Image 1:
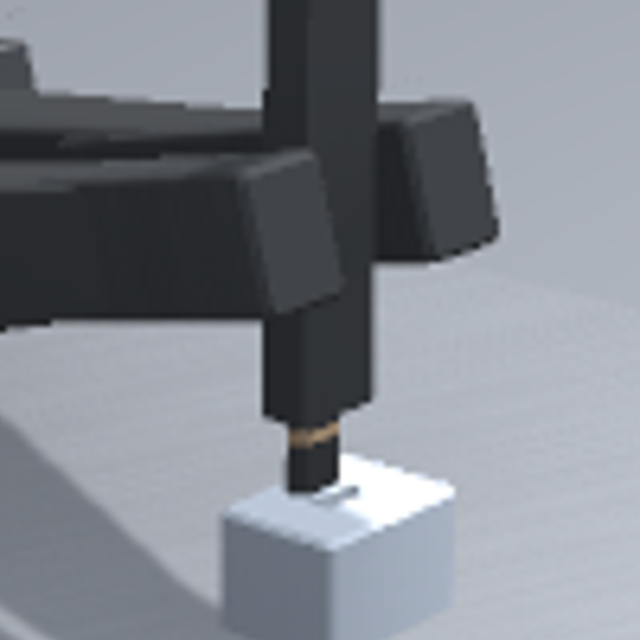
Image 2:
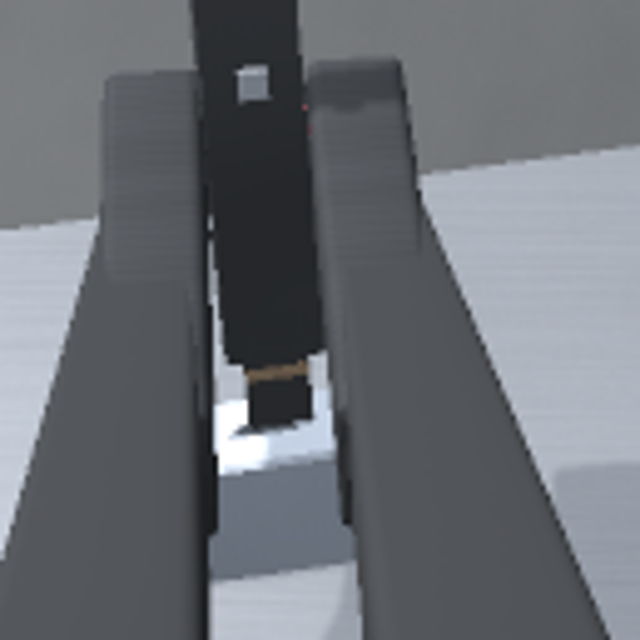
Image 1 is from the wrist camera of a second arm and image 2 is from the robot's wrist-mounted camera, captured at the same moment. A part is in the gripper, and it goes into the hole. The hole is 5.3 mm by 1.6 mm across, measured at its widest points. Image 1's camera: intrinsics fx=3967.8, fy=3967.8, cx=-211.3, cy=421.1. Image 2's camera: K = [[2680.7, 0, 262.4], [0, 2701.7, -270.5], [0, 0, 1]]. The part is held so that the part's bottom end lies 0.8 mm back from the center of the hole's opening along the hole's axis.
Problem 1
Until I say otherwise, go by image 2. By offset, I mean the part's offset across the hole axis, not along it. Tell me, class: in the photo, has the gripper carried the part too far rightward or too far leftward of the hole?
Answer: It has carried it too far rightward.

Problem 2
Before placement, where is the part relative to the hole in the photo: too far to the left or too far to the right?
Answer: It's too far to the right.

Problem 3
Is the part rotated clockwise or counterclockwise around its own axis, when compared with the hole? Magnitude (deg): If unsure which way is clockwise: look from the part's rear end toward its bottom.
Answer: Hard to tell from this view: somewhere between 4 deg clockwise and 24 deg counterclockwise. A closer look or another angle would help.

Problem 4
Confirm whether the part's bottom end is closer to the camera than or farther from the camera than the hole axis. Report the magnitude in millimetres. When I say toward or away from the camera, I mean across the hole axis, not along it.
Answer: Closer, 0.8 mm

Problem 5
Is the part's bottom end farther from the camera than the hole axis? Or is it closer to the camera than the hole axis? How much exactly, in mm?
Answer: Closer, 0.8 mm
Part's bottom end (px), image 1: (316, 487)
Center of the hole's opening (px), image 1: (338, 497)
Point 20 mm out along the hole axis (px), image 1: (339, 212)
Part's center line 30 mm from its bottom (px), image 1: (322, 54)
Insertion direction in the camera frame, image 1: [0.05, 0.93, 0.35]
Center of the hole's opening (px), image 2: (263, 428)
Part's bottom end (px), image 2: (281, 421)
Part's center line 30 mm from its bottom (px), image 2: (244, 21)
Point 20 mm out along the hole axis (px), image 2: (239, 167)
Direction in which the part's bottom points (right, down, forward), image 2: [0.09, 0.97, 0.21]
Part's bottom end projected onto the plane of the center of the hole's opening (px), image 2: (282, 432)
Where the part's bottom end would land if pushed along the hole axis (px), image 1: (316, 499)
